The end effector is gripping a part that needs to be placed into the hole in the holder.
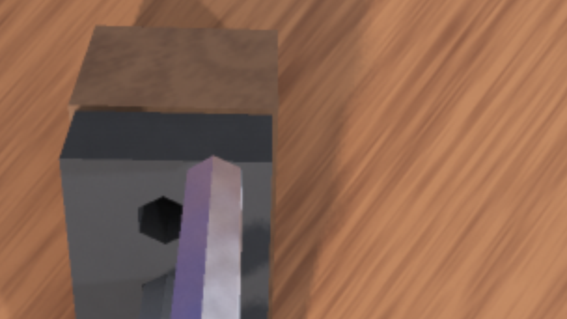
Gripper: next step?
Tilt the part's back end 3° away from the viewer, pivoting on its tip. Twist it 3° clockwise, as seen from its back end. Move the part 7.5 mm to the left and 17.2 mm away from the viewer. Then push it straight in.
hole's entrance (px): (164, 220)
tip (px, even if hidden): (215, 180)
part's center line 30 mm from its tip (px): (207, 298)
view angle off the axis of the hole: 37°
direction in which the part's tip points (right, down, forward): [-0.05, -0.49, 0.87]
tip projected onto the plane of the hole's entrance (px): (218, 143)
